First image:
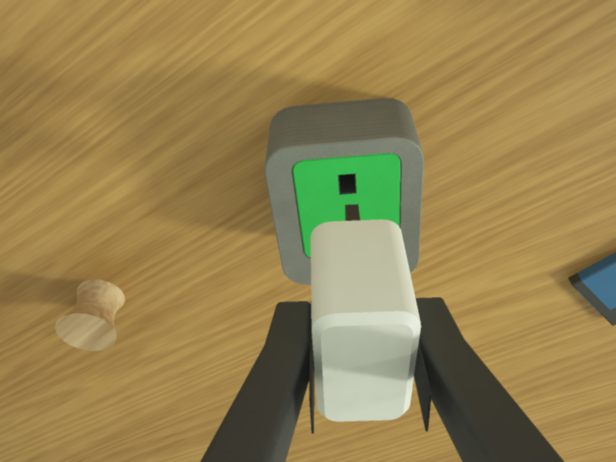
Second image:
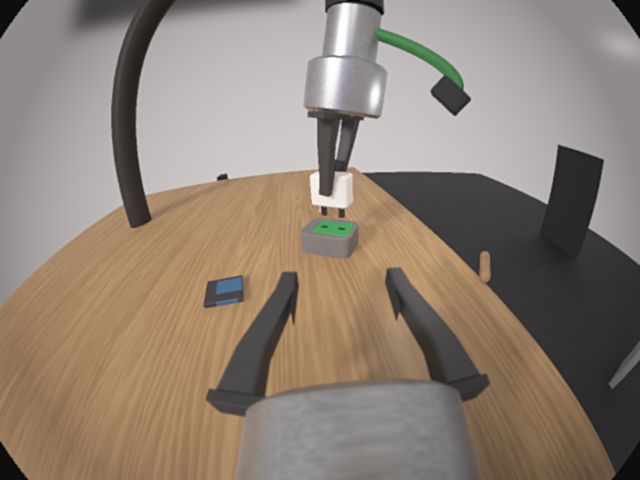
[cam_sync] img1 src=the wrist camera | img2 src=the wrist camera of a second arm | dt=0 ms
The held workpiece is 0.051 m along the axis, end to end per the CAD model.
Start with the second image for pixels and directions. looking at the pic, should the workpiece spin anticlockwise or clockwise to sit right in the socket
anticlockwise
